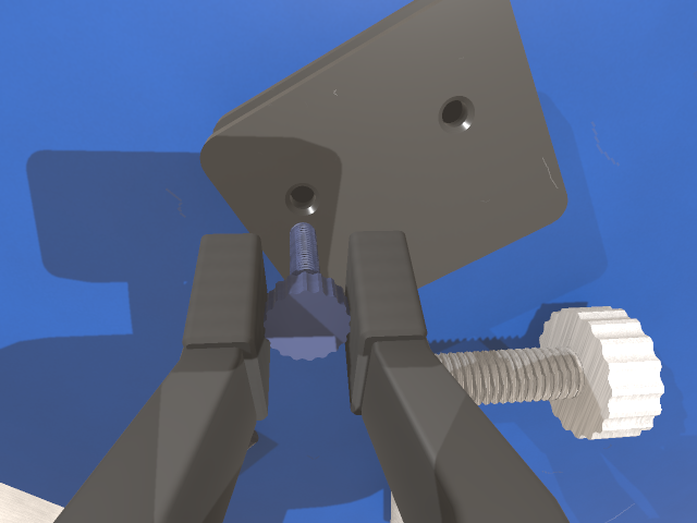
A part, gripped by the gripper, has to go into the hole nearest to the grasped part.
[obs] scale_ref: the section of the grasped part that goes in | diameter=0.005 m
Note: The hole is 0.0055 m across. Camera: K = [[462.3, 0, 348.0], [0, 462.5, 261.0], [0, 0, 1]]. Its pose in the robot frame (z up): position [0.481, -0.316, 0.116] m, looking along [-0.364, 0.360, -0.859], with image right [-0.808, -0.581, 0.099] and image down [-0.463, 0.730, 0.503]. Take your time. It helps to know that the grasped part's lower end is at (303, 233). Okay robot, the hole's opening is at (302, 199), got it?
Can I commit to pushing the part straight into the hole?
Yes. It's lined up and straight, so push it straight in.
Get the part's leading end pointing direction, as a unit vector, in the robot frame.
[0.01, 0.00, -1.00]
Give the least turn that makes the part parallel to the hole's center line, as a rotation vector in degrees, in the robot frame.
[0, 0, 0]
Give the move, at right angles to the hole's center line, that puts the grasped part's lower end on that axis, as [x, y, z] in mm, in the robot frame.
[-0.2, -0.1, 0.0]
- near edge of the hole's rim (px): (302, 187)
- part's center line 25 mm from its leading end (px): (307, 313)
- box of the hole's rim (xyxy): [290, 187, 315, 211]
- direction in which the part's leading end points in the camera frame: [-0.11, -0.50, 0.86]
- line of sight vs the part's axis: 27°
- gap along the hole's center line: 16.5 mm
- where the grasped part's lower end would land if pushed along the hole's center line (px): (301, 199)
